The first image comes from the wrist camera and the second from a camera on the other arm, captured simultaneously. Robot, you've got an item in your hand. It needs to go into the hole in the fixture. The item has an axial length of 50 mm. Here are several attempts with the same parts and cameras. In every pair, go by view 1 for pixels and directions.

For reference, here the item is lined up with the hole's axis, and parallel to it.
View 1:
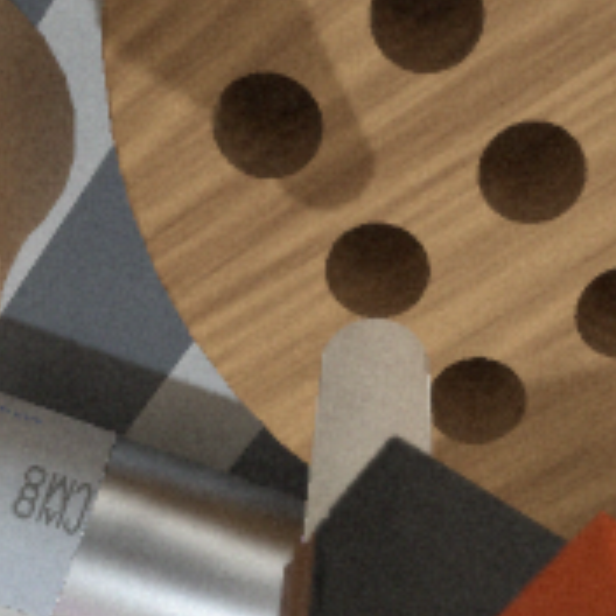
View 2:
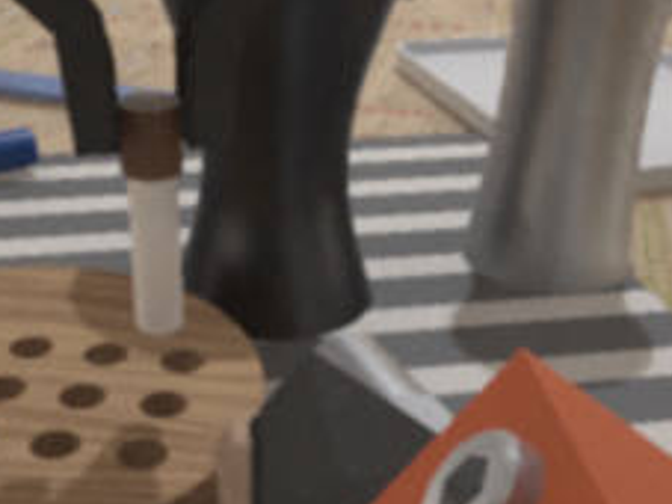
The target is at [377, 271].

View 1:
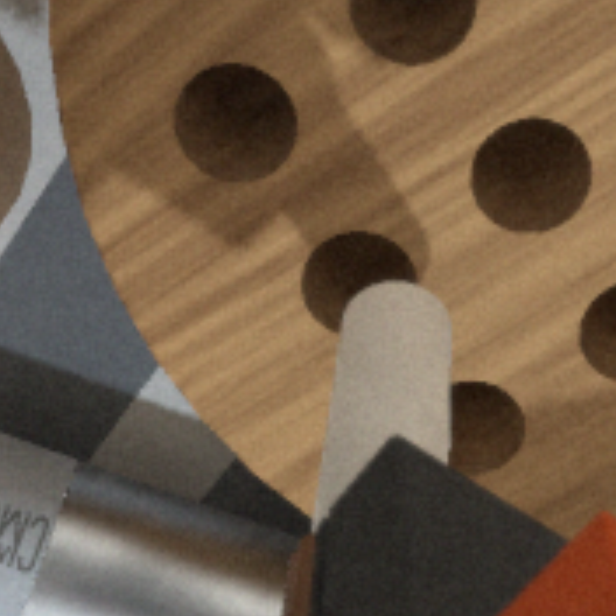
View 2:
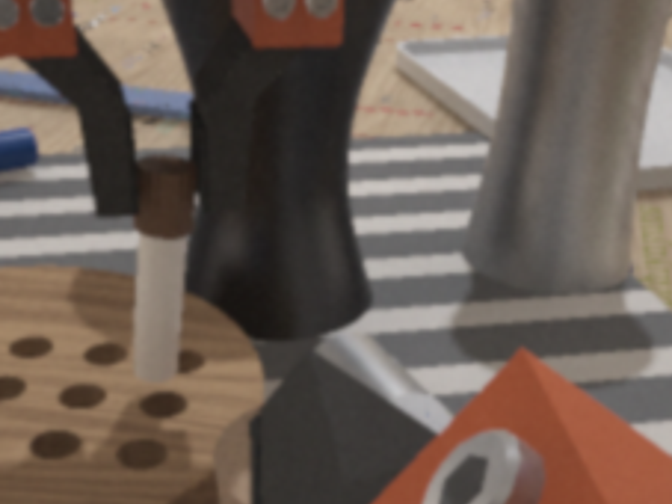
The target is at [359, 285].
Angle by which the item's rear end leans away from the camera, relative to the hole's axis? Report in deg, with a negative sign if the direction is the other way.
+6
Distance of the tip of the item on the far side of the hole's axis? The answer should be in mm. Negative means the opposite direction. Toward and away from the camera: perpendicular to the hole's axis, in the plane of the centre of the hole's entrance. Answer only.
+1
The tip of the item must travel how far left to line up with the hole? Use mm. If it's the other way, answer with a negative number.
+4

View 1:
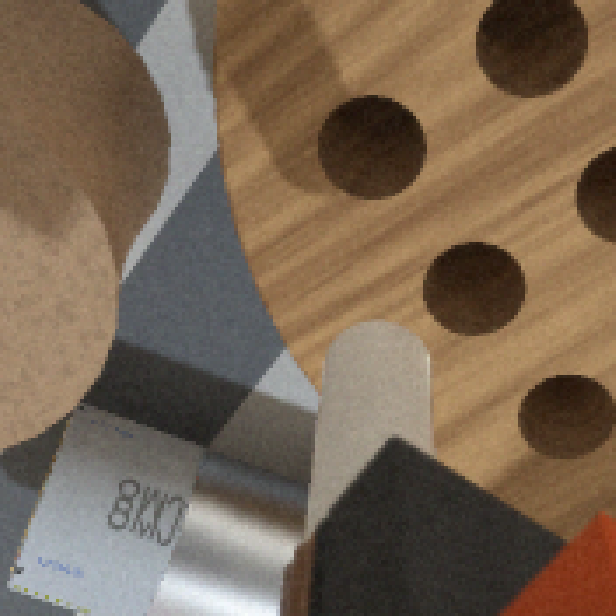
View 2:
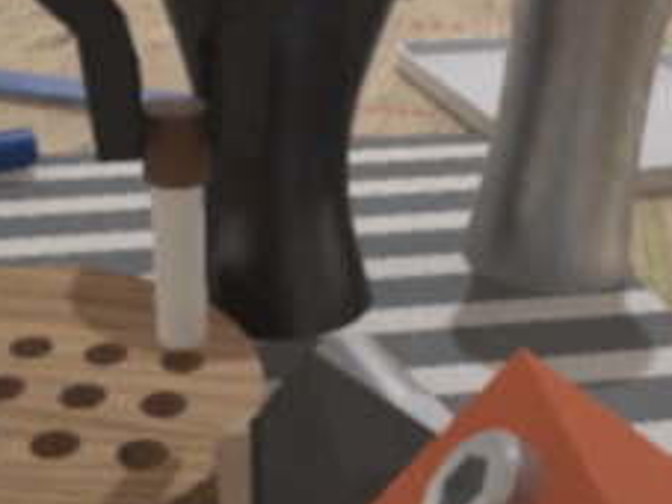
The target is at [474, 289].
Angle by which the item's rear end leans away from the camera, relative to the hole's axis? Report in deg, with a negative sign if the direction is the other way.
0
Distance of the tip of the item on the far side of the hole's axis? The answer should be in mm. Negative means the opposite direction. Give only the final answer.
-3
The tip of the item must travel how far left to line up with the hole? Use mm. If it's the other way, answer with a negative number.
-10
